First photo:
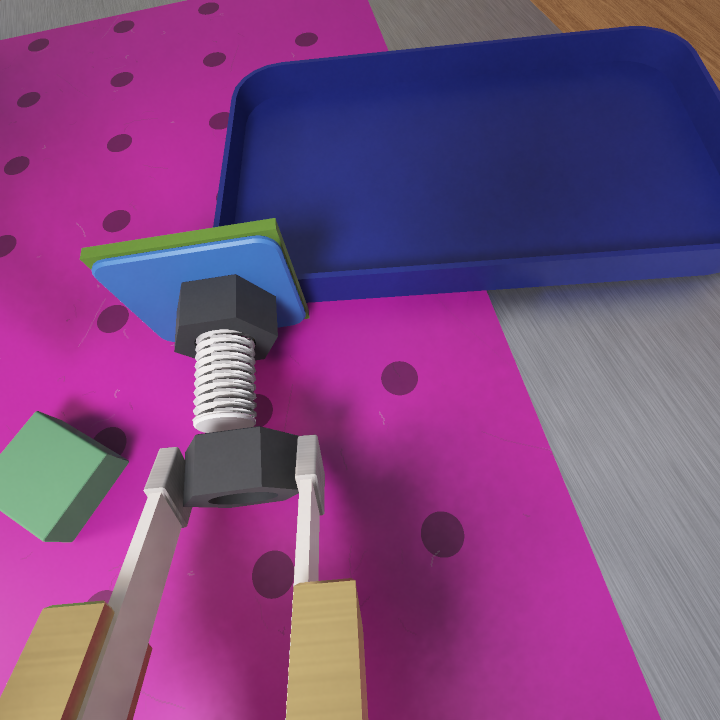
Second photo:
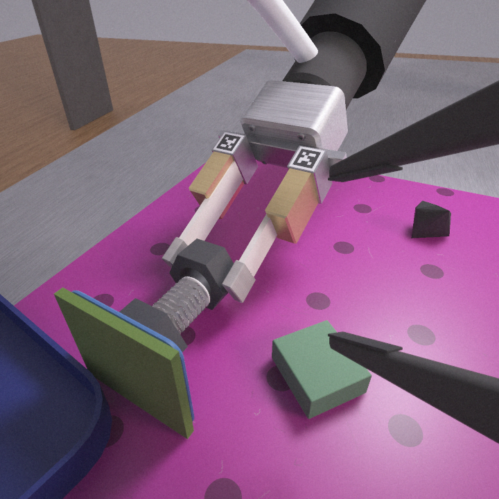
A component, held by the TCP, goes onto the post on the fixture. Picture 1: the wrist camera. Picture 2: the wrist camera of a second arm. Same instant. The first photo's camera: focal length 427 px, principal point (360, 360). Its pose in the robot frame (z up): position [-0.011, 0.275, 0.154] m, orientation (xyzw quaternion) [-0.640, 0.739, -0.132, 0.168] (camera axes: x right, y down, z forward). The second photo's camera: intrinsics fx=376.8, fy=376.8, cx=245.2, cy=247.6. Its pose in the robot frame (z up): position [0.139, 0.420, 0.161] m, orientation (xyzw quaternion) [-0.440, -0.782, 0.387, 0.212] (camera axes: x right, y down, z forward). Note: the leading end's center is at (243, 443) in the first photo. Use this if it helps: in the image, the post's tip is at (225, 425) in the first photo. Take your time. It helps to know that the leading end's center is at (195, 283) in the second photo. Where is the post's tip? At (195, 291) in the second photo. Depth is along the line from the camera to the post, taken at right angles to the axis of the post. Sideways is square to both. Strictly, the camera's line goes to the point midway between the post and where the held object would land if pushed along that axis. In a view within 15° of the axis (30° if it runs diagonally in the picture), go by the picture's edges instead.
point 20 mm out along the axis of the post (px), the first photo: (225, 489)
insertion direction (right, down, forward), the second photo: [-0.52, 0.52, -0.67]
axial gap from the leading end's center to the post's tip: 6.0 mm
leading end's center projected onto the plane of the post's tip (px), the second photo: (188, 290)
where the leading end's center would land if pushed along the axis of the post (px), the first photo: (243, 425)
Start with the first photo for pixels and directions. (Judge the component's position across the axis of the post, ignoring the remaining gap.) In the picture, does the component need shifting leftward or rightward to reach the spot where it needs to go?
It needs shifting leftward.
